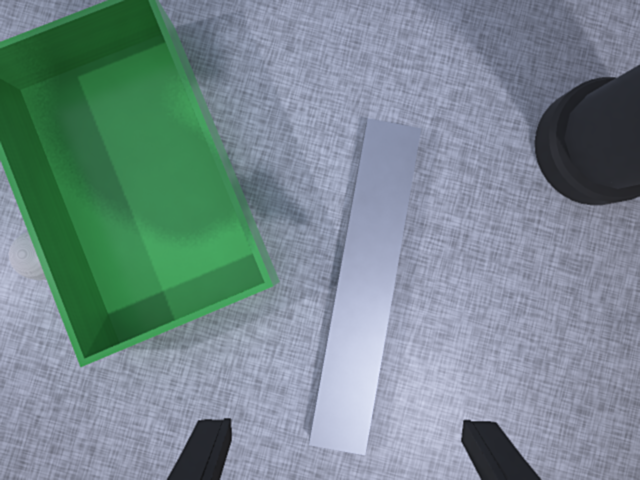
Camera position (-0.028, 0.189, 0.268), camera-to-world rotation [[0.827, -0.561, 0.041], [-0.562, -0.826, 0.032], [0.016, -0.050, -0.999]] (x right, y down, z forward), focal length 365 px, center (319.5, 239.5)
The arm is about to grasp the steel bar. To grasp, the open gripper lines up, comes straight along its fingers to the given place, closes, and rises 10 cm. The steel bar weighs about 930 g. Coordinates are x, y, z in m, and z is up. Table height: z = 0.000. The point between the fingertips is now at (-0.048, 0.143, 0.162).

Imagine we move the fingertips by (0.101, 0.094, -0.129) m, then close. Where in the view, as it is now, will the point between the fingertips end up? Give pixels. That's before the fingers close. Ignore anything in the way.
(375, 126)

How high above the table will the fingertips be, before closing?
0.033 m

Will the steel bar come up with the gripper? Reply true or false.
false
